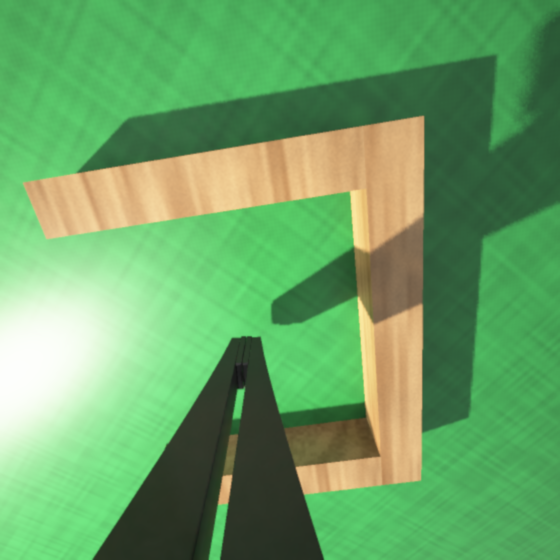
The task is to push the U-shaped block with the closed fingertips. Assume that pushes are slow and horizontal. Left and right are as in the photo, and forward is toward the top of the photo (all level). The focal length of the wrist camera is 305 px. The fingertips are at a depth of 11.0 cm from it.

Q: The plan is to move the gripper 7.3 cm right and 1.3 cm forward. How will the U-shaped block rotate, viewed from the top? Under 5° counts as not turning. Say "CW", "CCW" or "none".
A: none
